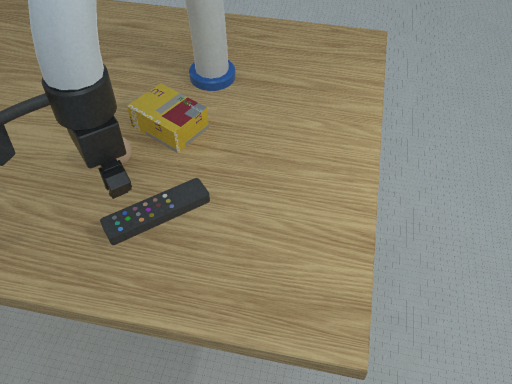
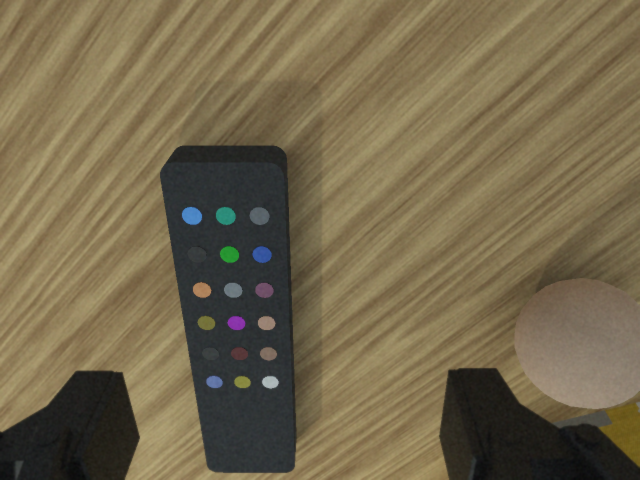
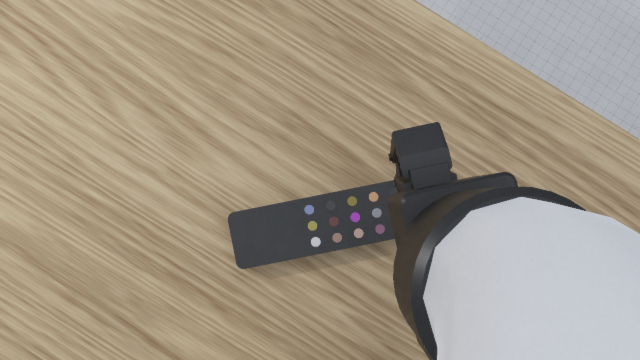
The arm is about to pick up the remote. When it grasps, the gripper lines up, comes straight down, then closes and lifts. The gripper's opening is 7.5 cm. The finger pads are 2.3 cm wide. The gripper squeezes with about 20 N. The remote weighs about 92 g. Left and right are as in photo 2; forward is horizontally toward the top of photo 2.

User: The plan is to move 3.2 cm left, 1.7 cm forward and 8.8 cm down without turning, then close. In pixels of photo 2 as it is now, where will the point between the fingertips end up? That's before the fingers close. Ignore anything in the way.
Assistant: (213, 188)

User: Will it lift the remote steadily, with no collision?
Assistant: Yes

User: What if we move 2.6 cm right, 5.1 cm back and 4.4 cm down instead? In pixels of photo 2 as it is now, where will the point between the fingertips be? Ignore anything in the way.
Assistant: (369, 413)

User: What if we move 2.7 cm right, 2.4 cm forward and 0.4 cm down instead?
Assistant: (405, 315)

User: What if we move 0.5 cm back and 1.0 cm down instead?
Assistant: (290, 387)

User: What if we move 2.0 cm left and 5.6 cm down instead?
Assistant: (238, 276)
